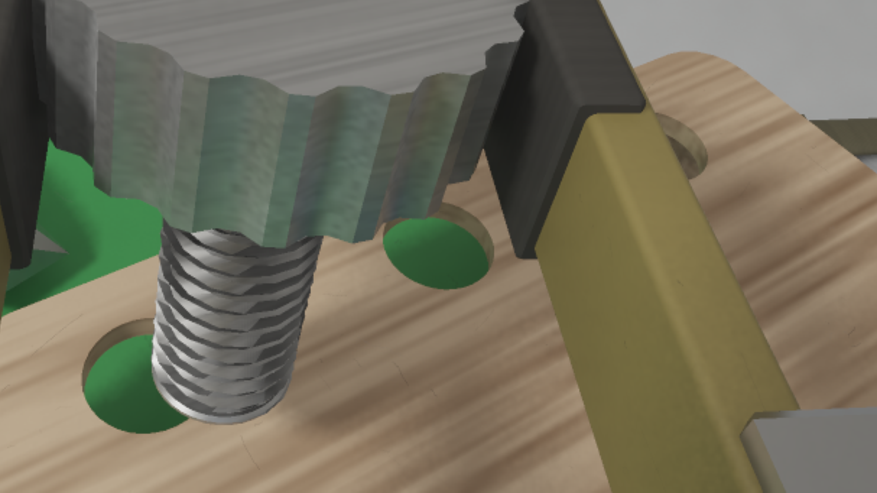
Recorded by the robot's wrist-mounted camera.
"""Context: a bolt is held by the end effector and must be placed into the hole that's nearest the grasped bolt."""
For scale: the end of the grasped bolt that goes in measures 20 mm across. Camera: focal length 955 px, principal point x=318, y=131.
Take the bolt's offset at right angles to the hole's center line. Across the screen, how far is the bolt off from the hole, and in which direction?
10.6 mm to the right
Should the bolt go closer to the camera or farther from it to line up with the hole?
Farther
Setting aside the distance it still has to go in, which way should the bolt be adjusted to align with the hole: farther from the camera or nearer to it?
Farther
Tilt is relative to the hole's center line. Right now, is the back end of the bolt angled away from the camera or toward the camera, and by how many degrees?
Away from the camera, 5.7 degrees
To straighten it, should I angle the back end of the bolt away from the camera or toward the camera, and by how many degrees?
Toward the camera, 5.7 degrees
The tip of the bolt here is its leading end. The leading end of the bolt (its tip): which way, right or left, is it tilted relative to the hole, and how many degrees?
Left, 4.8°
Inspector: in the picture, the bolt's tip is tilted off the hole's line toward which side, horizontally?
Left
